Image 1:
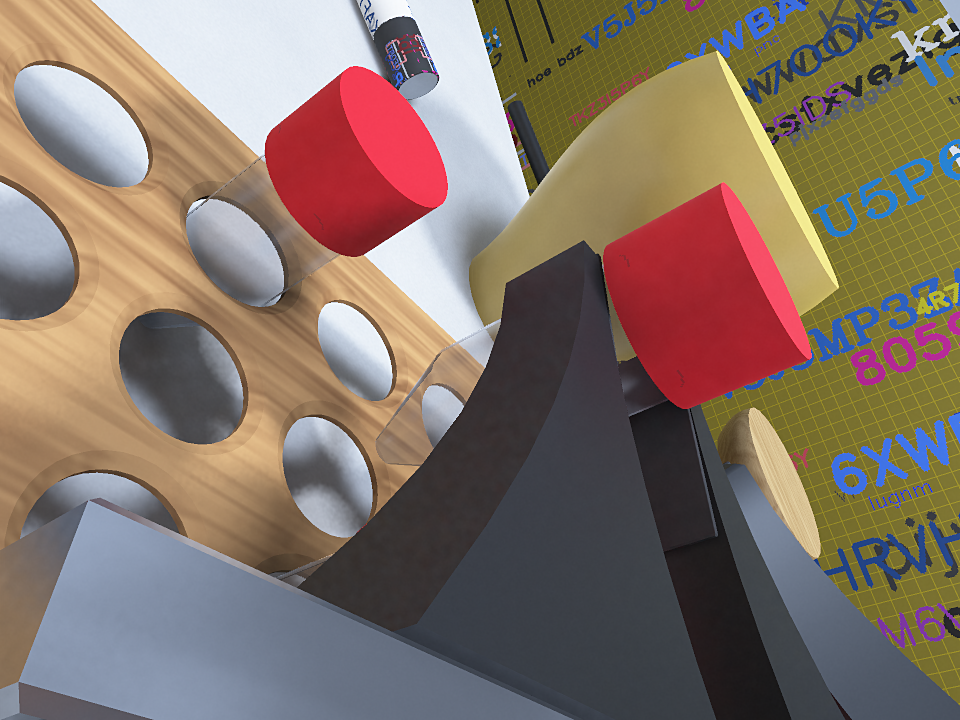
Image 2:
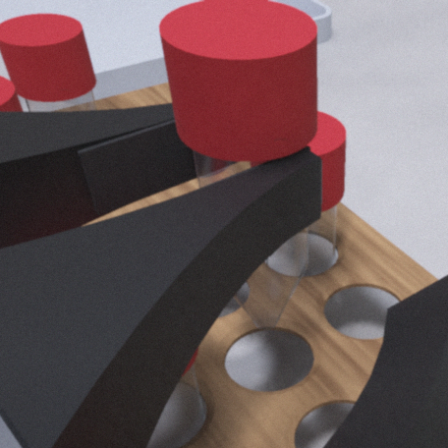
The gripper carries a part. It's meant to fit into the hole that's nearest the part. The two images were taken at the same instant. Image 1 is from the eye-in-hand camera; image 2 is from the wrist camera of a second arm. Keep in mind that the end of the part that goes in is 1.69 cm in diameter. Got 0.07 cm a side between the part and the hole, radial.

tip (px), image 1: [386, 449]
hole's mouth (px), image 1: [338, 471]
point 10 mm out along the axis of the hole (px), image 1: [390, 446]
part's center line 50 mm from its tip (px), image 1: [735, 284]
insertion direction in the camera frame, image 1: [-0.79, 0.40, 0.46]
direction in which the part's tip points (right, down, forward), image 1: [-0.79, 0.40, 0.46]
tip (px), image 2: [266, 321]
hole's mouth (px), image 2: [269, 354]
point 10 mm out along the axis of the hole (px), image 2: [266, 318]
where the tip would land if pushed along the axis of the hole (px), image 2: [268, 354]
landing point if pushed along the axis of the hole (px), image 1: [338, 472]
